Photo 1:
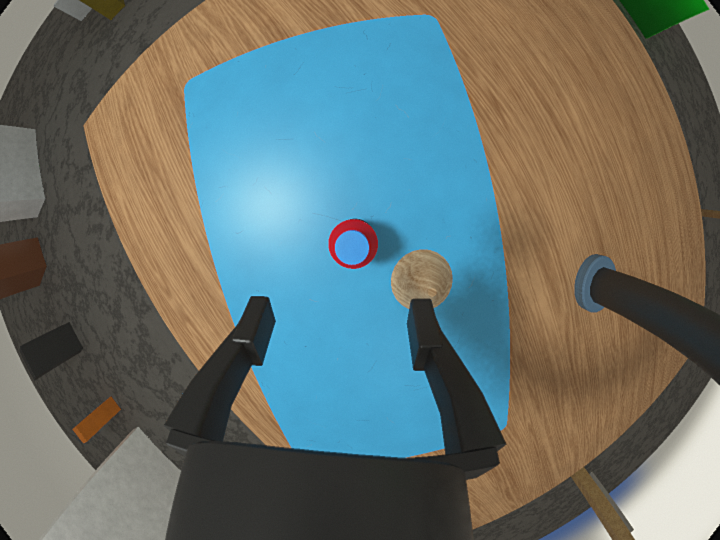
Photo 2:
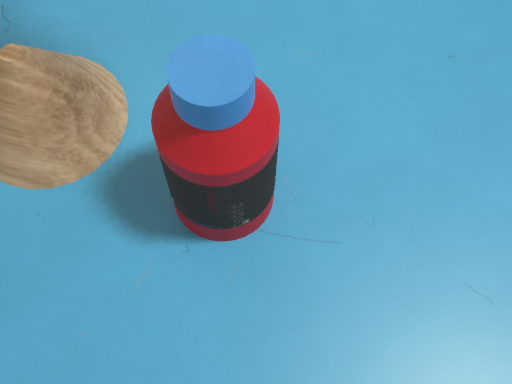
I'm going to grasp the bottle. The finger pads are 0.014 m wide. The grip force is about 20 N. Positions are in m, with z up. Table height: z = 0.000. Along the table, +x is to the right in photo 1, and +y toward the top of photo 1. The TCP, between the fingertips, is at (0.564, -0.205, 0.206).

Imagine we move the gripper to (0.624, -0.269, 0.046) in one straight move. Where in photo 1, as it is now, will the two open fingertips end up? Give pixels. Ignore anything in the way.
(381, 316) and (436, 316)

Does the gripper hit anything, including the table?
No
